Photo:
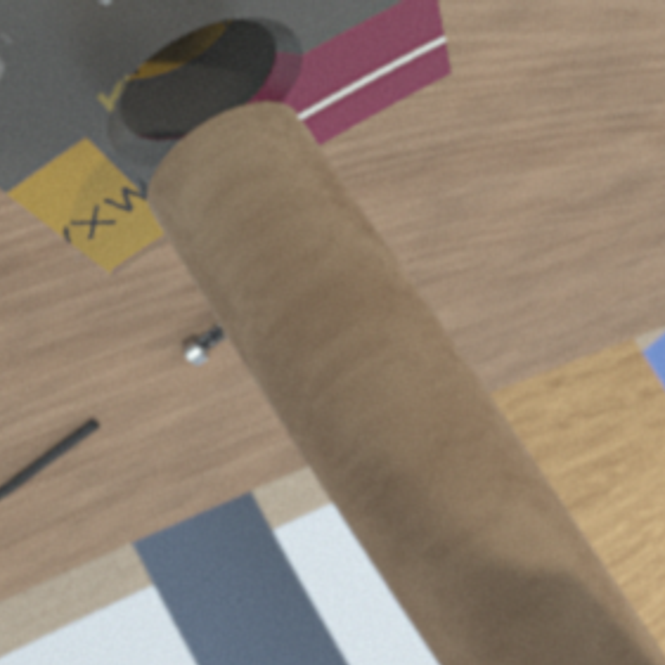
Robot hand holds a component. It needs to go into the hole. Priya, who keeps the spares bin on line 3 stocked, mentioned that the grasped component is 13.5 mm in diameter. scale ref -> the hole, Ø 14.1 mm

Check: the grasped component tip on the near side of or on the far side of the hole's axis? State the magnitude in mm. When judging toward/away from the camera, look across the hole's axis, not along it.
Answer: 0 mm
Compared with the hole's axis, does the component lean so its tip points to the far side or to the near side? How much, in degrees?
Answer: Near side, 1.3 deg
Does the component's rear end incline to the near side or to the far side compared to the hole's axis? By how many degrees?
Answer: Far side, 1.3 deg
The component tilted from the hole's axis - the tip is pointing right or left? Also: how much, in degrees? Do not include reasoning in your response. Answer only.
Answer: Left, 3.0 deg
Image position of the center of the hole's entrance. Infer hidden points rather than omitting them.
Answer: [207, 95]
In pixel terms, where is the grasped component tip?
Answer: [225, 164]
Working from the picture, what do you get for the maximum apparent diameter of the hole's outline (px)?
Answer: 175 px
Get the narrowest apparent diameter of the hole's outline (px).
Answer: 96 px
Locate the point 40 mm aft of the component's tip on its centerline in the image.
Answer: [511, 599]
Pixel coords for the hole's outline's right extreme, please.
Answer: [283, 53]
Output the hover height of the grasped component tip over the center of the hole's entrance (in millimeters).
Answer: 7 mm
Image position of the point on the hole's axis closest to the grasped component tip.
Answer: [242, 157]
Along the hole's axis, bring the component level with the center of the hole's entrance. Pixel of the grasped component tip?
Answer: [190, 101]
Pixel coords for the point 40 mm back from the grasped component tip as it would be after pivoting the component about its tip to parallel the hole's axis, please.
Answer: [485, 616]
